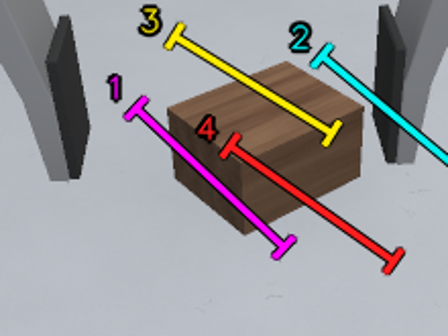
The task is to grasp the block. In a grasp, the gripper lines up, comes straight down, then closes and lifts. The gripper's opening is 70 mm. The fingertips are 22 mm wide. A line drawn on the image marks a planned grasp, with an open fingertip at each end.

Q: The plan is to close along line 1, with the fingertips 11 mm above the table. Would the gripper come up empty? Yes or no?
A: No
